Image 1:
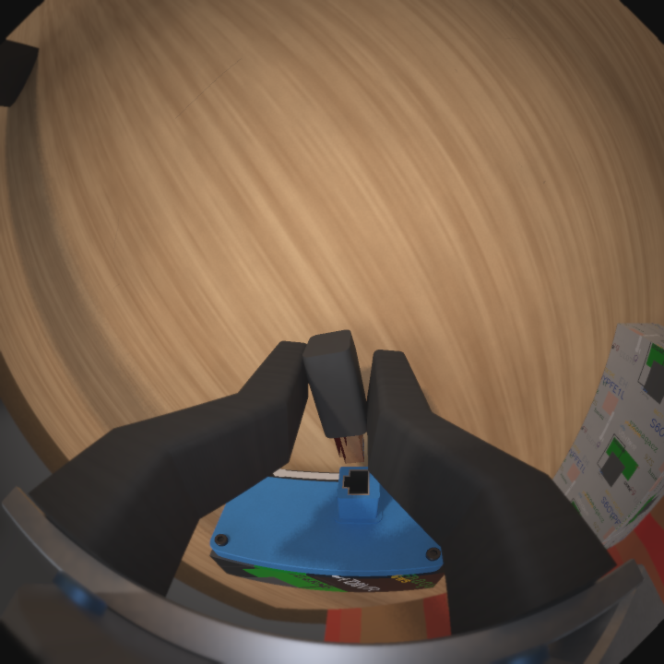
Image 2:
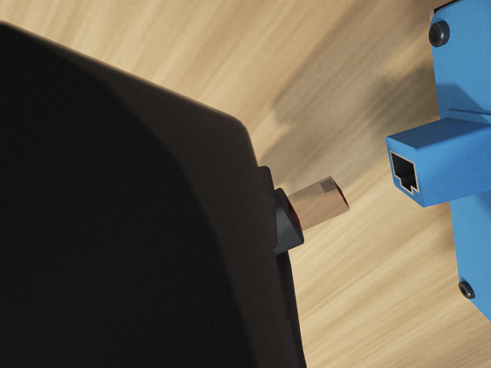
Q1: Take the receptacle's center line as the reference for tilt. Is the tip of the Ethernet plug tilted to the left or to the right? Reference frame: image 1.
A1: The tip is tilted to the right.
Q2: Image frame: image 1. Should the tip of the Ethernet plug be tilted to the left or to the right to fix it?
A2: The tip should be tilted to the left.
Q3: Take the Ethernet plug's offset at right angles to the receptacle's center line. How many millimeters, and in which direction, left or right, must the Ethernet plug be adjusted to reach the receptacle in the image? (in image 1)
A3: 1.5 mm, right
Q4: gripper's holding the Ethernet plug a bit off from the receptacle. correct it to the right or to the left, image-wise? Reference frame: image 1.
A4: to the right
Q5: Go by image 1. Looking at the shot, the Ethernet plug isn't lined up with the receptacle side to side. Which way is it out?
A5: Left
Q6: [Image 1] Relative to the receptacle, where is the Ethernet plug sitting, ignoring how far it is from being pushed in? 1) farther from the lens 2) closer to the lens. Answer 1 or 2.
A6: 1
